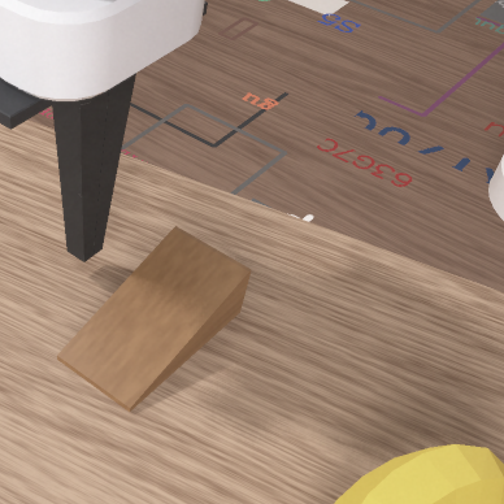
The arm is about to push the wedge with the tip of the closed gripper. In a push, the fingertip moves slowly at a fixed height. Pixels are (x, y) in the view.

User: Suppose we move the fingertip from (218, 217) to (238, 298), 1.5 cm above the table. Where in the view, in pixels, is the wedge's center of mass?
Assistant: (168, 308)

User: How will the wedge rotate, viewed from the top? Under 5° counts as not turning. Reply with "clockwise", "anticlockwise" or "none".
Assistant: clockwise
